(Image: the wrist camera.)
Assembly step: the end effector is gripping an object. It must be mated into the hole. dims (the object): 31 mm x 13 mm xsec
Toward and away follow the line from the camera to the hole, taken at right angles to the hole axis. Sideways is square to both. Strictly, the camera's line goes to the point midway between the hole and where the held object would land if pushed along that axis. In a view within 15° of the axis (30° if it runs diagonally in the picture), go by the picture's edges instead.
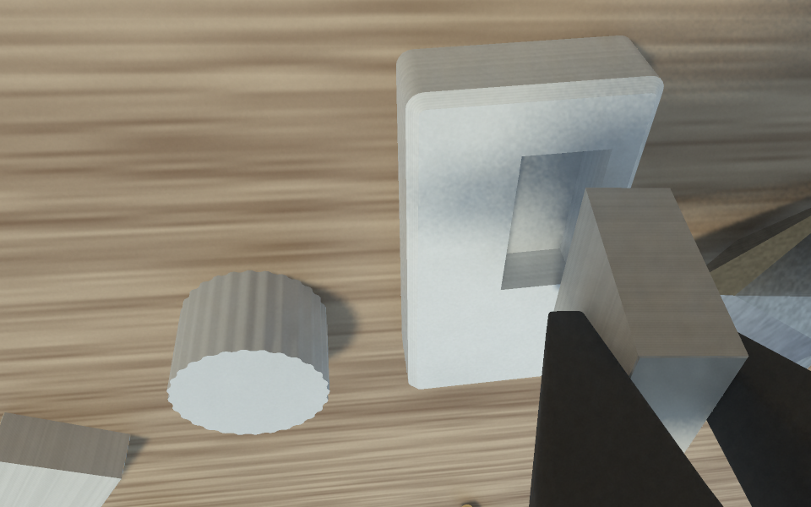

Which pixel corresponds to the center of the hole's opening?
(550, 226)
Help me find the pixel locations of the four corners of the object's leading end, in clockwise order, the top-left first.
(585, 187), (669, 187), (620, 315), (552, 314)
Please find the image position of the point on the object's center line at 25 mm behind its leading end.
(643, 381)
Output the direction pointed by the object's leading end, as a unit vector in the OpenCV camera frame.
[0.01, -0.71, 0.71]
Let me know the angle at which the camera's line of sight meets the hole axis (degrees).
48°
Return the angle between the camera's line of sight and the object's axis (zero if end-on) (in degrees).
48°
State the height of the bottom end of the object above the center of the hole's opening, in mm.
9 mm
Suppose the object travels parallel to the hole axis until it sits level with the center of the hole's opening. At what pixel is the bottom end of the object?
(588, 222)
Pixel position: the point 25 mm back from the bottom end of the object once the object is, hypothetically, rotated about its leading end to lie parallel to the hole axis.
(664, 382)
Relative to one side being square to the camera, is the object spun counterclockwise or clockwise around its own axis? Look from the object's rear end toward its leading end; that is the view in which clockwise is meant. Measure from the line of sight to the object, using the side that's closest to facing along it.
Clockwise
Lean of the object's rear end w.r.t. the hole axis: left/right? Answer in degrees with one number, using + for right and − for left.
-6
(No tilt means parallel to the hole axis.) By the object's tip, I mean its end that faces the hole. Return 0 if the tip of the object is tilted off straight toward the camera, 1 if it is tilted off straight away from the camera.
1
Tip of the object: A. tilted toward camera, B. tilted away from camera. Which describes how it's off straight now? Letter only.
B
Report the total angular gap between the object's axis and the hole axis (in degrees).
7°
